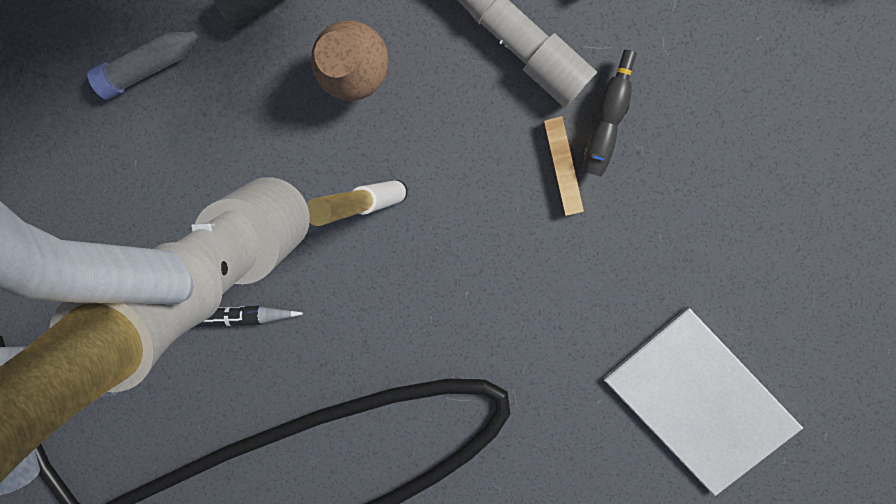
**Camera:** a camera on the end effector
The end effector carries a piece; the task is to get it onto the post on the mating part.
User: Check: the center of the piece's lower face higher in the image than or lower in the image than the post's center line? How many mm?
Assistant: Higher, 2 mm
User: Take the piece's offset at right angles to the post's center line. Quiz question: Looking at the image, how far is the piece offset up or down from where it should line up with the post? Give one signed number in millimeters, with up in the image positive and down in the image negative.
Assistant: +2 mm
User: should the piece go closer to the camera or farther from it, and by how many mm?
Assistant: closer to the camera, 1 mm
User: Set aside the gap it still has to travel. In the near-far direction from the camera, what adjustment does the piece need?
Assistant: Move it nearer the camera.
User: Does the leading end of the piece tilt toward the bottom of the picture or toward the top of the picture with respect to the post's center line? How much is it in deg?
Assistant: Up, 10°
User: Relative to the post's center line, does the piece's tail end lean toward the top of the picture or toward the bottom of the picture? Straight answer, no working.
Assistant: Down
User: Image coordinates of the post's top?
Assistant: (317, 211)
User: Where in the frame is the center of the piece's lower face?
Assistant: (272, 215)
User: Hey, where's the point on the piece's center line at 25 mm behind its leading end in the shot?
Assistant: (229, 247)
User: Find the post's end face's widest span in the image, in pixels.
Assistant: 28 px
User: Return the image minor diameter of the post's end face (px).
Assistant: 27 px
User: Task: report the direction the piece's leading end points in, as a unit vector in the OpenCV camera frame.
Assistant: [0.10, -0.30, 0.95]
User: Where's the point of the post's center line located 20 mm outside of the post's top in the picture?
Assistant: (291, 218)
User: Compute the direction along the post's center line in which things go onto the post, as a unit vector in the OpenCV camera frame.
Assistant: [0.14, -0.14, 0.98]
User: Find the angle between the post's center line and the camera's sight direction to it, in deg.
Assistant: 19°
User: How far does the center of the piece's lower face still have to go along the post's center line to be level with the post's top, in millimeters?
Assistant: 28 mm
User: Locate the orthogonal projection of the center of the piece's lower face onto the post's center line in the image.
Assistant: (279, 221)
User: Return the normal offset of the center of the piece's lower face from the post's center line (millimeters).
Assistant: 2 mm
